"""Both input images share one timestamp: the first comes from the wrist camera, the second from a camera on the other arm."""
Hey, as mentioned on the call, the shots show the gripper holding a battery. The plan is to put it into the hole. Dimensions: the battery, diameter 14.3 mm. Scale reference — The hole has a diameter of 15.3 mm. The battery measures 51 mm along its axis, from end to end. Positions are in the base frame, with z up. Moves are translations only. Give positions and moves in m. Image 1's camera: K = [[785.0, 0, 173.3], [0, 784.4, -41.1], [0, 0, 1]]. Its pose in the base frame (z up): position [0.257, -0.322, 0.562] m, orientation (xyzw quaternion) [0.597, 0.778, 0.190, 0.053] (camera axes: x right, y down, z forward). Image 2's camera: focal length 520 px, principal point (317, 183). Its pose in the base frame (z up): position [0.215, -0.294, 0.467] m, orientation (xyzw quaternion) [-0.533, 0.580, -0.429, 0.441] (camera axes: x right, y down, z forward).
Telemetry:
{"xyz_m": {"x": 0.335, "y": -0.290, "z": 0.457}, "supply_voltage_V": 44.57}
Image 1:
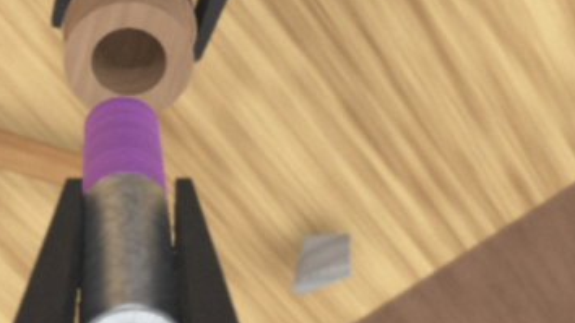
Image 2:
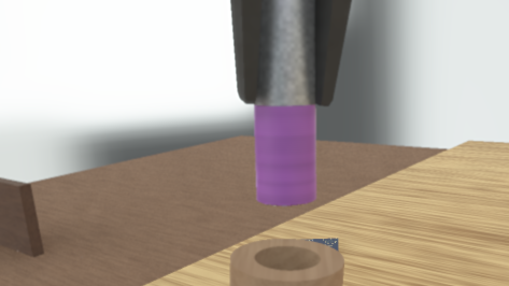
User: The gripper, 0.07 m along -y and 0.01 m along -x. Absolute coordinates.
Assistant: {"x": 0.325, "y": -0.360, "z": 0.457}
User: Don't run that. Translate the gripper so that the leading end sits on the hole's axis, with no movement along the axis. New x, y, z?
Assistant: {"x": 0.327, "y": -0.291, "z": 0.457}
